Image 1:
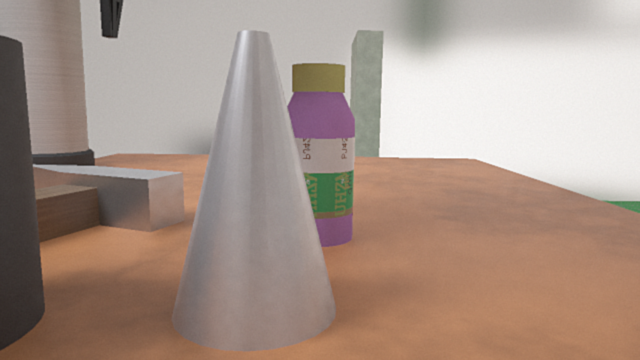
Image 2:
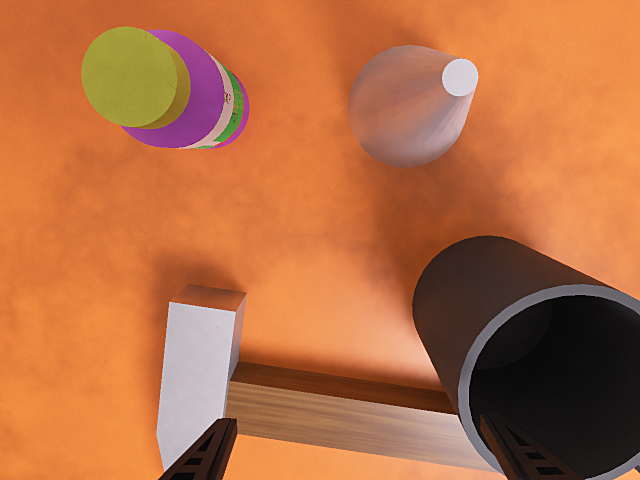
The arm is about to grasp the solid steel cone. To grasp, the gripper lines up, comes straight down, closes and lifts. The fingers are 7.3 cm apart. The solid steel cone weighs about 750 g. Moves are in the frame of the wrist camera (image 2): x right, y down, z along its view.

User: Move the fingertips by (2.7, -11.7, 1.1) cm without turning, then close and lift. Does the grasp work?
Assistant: No.

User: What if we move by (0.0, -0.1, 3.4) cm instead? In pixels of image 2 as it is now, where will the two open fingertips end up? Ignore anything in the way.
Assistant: (252, 386) and (447, 382)

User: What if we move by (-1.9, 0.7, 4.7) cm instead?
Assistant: (209, 396) and (391, 392)

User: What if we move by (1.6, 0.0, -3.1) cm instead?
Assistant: (280, 476) and (591, 471)

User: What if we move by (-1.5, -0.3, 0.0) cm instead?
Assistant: (188, 415) and (430, 410)

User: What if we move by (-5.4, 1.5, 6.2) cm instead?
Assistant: (136, 403) and (304, 400)

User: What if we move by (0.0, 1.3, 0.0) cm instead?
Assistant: (237, 469) and (479, 465)
